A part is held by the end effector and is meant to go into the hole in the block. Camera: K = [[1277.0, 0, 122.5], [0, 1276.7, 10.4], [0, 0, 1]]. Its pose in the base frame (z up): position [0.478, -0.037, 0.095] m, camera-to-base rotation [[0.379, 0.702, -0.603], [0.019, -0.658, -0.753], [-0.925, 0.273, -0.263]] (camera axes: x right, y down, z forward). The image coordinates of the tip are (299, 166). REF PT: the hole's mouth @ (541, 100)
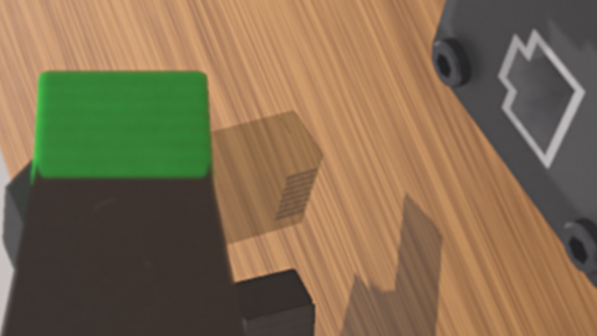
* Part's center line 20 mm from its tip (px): (130, 214)
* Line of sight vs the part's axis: 64.3°
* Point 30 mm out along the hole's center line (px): (302, 183)
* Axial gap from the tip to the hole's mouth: 2.82 cm
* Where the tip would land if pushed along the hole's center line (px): (519, 91)

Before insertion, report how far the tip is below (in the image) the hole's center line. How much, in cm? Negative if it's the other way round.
-0.17

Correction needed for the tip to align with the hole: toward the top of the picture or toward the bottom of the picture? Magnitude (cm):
Down, 0.17 cm

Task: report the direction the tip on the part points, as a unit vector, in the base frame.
[0.00, -0.10, -0.99]

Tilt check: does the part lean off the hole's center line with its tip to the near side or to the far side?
Far side

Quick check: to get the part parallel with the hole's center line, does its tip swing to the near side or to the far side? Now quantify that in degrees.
Near side, 5.2°

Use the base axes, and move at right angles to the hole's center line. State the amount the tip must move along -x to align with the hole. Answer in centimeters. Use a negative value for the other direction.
-0.33

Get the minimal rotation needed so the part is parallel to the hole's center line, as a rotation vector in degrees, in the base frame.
[6, 0, 0]

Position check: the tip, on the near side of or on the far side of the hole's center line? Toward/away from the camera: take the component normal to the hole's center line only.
Far side

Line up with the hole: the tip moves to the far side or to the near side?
Near side
